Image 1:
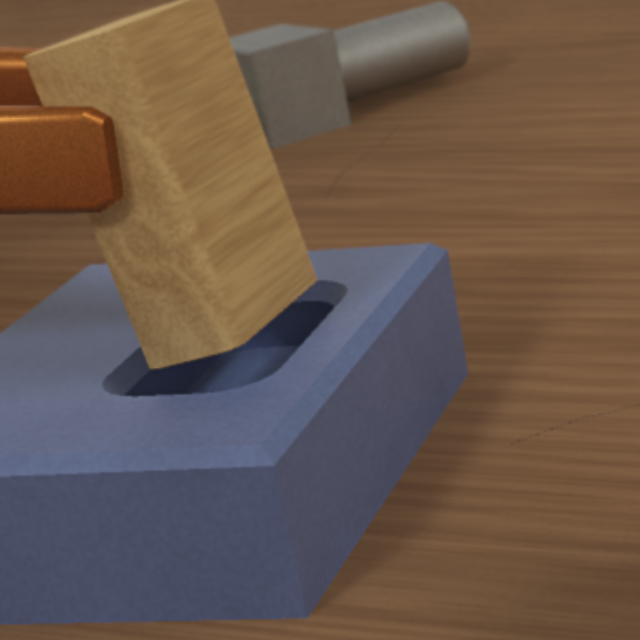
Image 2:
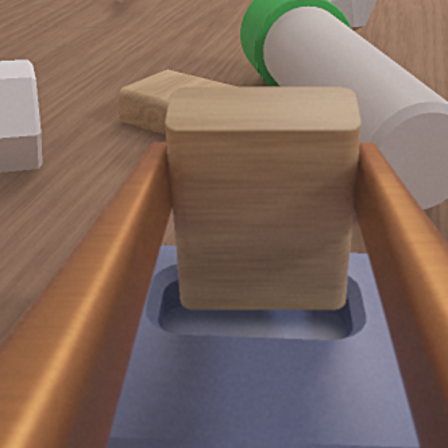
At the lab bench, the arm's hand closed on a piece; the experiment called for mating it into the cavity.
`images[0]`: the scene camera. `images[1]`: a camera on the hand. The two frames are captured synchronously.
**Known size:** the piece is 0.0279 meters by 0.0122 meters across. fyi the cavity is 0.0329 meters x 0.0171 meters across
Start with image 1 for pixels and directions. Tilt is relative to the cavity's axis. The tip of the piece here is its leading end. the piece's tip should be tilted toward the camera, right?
no

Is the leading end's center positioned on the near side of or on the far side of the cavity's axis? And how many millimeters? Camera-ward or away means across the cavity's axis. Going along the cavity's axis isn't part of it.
near side, 1.7 mm

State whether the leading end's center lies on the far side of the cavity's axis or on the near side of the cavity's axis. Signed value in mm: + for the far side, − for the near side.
-1.7

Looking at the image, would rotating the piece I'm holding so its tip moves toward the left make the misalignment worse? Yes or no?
No
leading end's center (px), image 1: (237, 322)
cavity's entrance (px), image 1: (230, 334)
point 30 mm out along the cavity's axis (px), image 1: (173, 81)
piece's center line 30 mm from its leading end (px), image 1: (140, 72)
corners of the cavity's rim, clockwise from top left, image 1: (105, 391), (214, 291), (342, 283), (249, 384)
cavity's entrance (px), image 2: (256, 298)
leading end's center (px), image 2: (263, 284)
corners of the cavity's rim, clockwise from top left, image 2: (166, 267), (346, 274), (357, 333), (154, 325)
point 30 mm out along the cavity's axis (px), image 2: (265, 137)
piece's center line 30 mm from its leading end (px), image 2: (263, 139)
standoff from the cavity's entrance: 1.8 mm
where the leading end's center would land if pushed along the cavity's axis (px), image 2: (262, 293)
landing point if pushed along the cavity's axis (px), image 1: (240, 336)

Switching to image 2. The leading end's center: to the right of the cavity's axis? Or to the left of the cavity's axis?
right

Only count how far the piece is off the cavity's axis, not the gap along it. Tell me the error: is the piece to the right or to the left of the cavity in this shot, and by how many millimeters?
To the right, 1.0 millimeters
